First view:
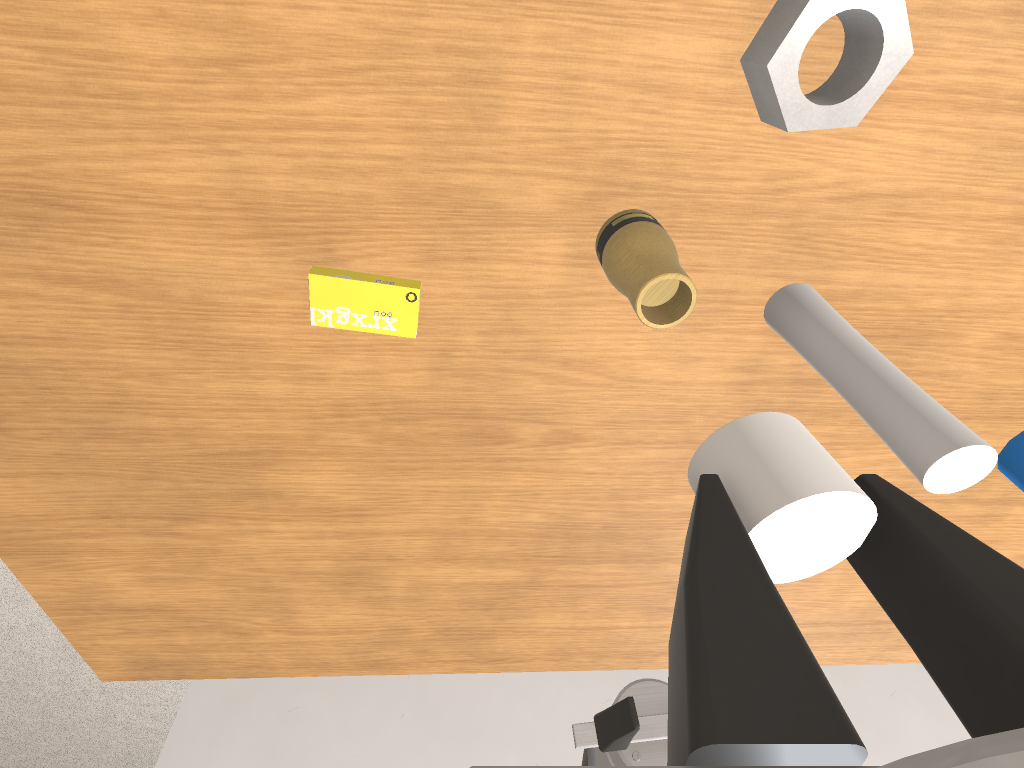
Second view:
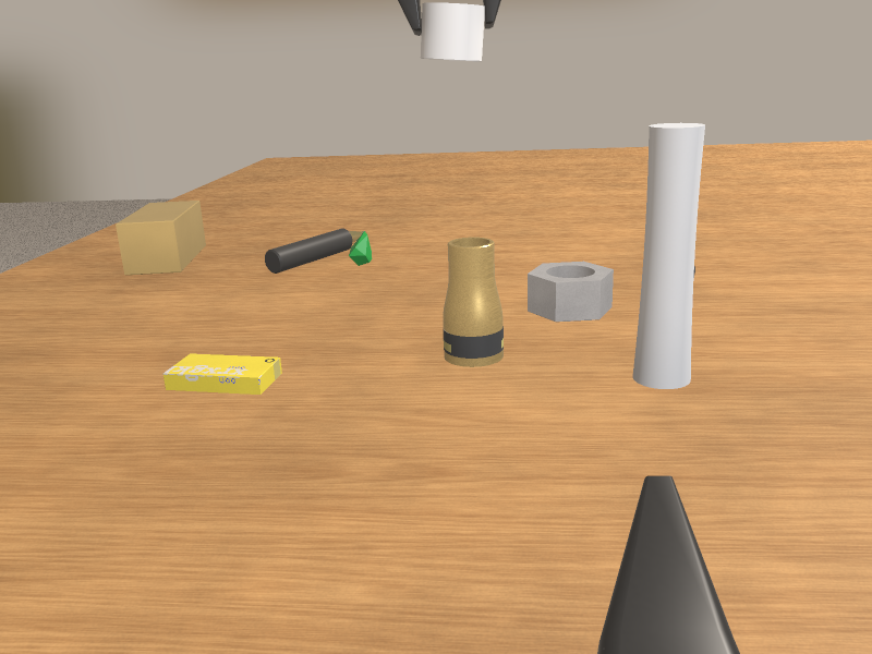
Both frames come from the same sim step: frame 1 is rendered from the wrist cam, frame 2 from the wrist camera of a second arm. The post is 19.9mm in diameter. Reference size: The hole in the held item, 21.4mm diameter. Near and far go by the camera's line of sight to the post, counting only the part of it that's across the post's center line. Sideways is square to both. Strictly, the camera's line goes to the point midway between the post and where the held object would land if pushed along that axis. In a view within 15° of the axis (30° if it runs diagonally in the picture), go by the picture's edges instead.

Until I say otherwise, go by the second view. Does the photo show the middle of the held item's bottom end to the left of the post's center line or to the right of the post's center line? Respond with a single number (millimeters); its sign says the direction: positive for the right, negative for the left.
-6.0

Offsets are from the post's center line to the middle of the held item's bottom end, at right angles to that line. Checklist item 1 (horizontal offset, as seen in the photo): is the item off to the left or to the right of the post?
Left

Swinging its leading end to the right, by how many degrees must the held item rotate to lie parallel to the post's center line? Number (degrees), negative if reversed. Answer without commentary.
5

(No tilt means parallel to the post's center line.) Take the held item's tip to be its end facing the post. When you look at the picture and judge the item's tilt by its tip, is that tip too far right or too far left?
The tip is too far left.

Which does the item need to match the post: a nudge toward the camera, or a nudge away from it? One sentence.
It needs a nudge toward the camera.

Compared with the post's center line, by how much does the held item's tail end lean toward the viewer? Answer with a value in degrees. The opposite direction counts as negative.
0
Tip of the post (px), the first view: (666, 302)
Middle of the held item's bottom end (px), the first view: (746, 458)
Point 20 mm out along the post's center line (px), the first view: (686, 334)
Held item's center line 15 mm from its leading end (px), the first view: (788, 517)
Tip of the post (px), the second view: (470, 242)
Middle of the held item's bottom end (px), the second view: (451, 60)
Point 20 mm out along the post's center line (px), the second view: (469, 195)
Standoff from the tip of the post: 73.5 mm
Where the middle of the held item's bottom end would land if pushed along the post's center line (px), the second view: (456, 241)
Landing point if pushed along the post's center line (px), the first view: (649, 294)

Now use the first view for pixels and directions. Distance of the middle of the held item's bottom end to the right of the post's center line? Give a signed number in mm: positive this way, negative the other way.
-3.2
